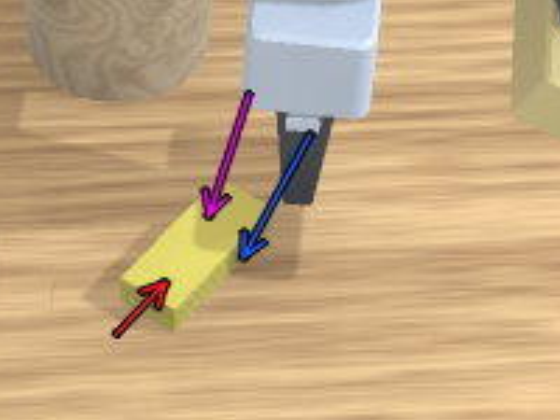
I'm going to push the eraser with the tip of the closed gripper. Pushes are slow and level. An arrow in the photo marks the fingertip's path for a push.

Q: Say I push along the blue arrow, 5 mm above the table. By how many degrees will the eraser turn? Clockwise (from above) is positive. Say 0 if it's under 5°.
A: 20
